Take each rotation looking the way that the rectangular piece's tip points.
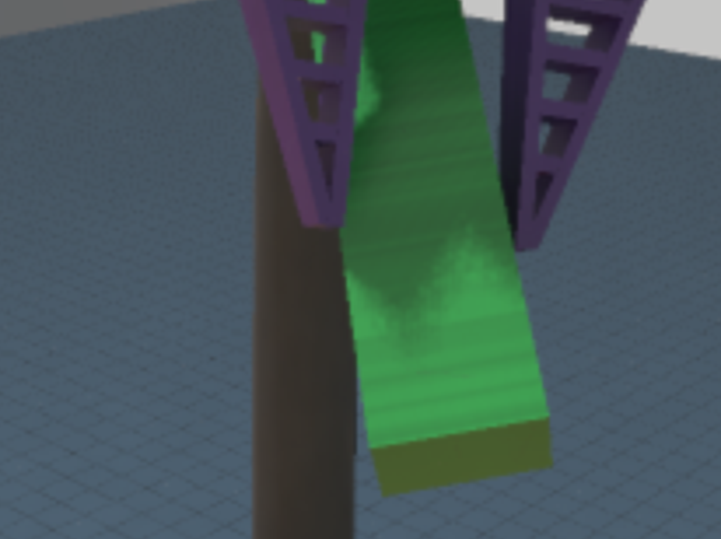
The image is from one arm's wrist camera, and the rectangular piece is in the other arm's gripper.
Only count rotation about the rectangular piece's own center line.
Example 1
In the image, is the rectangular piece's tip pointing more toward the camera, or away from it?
Toward

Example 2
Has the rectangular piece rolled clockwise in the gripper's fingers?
Yes
